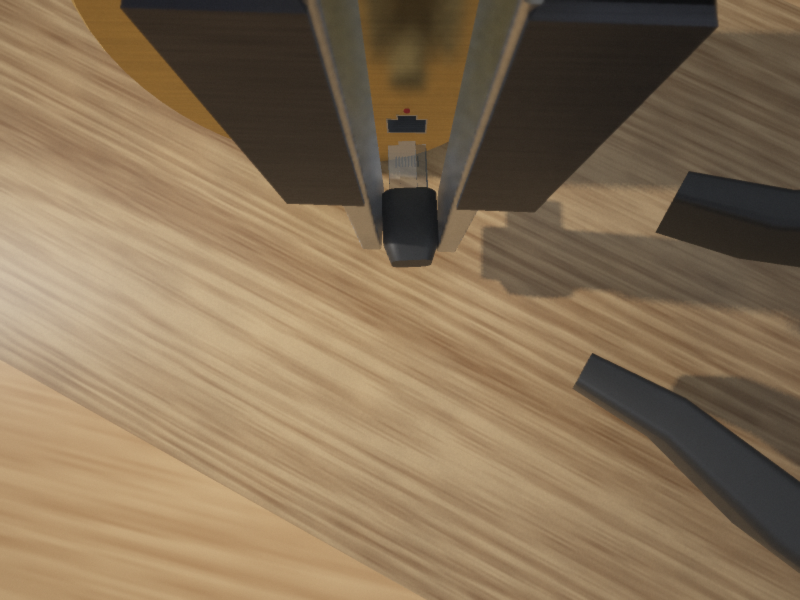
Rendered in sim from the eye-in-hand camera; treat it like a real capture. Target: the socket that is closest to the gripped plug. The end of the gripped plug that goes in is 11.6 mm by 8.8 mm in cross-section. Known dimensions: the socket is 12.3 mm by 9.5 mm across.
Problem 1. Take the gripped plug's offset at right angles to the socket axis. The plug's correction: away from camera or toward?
Away from the camera.
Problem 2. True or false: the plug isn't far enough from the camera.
True
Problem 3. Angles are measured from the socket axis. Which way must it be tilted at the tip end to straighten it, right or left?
right
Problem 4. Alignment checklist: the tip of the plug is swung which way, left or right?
left
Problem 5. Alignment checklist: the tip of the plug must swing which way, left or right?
right
